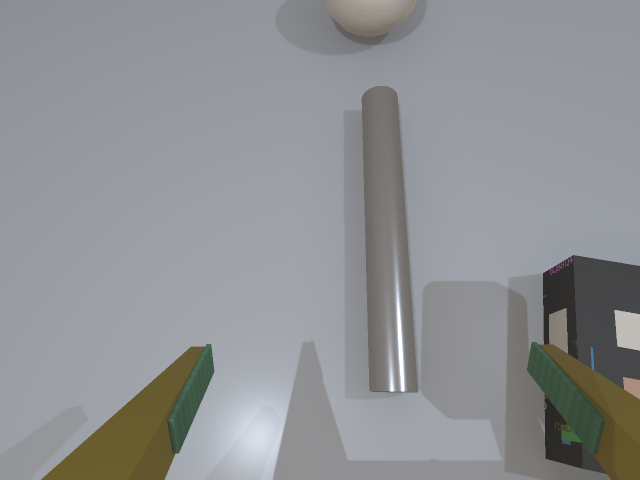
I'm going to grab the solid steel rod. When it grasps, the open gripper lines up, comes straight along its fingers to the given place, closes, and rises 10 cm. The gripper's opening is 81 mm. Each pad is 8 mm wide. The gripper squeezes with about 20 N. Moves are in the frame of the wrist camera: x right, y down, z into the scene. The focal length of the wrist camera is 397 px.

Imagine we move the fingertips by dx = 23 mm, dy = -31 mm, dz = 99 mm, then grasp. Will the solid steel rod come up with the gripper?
No.
